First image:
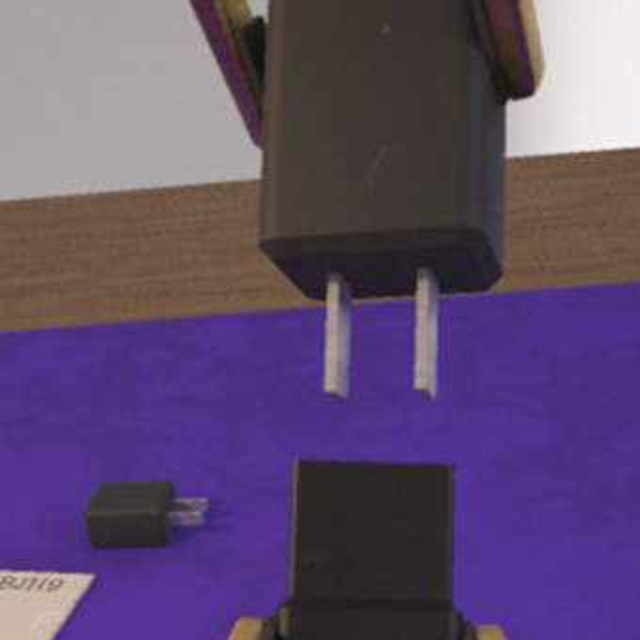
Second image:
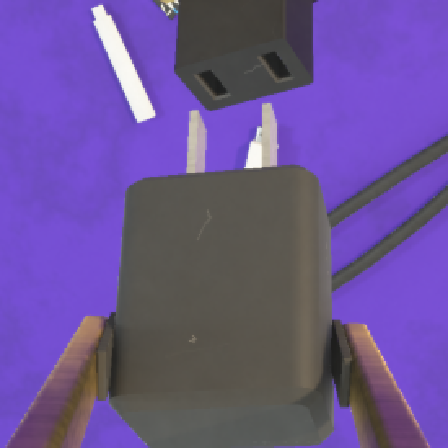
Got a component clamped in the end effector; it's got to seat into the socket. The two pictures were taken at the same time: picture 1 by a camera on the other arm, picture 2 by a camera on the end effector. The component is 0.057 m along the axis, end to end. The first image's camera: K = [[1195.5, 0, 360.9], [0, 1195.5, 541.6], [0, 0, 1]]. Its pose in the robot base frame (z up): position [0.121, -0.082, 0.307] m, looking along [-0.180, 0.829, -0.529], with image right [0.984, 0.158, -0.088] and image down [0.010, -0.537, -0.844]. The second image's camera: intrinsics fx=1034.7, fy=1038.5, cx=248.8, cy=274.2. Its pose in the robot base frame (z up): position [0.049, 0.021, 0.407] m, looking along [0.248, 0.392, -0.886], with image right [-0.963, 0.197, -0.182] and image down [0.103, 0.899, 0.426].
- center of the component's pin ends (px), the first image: (380, 396)
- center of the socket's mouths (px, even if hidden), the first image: (373, 470)
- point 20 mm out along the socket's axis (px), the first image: (377, 330)
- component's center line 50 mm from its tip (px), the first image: (390, 53)
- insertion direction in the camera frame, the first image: [-0.03, 0.99, -0.11]
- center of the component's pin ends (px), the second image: (233, 115)
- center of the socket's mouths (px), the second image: (244, 76)
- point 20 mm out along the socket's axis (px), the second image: (241, 171)
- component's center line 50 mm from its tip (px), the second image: (225, 387)
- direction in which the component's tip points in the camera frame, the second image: [0.02, -0.90, 0.45]
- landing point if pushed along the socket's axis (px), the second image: (235, 69)
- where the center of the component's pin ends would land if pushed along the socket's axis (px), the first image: (378, 467)
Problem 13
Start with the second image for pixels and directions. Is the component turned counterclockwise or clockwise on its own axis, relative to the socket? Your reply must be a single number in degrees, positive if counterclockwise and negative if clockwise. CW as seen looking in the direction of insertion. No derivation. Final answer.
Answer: -14.7
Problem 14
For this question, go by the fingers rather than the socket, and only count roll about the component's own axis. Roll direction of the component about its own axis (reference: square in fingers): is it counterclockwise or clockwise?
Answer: counterclockwise
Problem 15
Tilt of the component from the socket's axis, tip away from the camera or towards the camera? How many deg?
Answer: 0.0°
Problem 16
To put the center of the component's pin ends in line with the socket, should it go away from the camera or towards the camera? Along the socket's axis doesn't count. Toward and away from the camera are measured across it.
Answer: away
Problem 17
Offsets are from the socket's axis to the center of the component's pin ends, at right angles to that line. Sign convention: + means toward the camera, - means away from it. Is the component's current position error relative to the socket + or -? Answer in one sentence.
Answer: The error is +.
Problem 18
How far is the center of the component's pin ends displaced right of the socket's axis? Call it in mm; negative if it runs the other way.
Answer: -2
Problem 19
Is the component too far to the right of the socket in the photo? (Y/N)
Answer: N
